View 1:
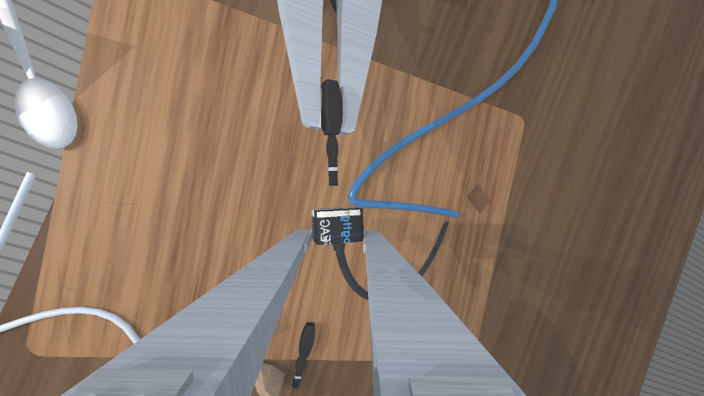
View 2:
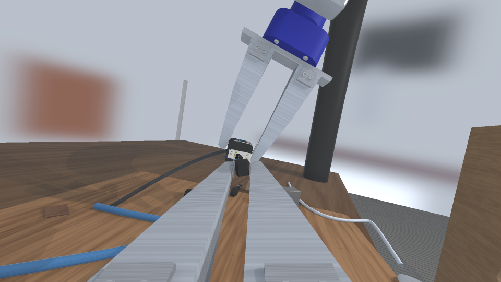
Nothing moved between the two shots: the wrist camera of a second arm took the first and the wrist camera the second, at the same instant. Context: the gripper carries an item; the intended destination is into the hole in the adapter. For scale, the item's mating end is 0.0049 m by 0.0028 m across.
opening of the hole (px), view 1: [337, 208]
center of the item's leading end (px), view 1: [333, 185]
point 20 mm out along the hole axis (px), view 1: [335, 170]
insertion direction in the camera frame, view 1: [0.04, 1.00, 0.01]
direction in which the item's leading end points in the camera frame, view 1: [0.03, 1.00, 0.09]
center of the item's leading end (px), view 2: [239, 157]
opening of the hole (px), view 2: [237, 156]
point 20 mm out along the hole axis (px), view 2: [237, 161]
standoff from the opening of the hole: 12 mm
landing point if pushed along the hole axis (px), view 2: [239, 154]
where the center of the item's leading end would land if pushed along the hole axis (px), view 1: [334, 208]

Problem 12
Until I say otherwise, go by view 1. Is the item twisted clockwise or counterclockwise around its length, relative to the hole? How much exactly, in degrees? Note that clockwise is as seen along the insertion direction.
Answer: Unclear from this view: somewhere between 8 deg counterclockwise and 55 deg counterclockwise. A closer look or another angle would help.

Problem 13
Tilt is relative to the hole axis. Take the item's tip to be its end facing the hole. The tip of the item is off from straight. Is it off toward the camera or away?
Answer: away

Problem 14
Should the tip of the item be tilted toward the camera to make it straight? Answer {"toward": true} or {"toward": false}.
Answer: {"toward": true}

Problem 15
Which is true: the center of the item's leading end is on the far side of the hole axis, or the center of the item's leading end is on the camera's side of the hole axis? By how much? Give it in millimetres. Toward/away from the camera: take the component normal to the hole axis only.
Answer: 2 mm to the camera's side

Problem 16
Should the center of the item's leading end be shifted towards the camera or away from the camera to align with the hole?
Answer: away

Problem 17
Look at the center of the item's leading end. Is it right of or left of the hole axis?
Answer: left

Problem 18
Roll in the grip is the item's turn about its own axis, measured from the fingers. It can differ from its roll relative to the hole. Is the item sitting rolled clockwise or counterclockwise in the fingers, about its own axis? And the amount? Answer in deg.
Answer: Hard to tell from this view: somewhere between 19 deg clockwise and 27 deg counterclockwise. I'd look again from closer, or from another side.
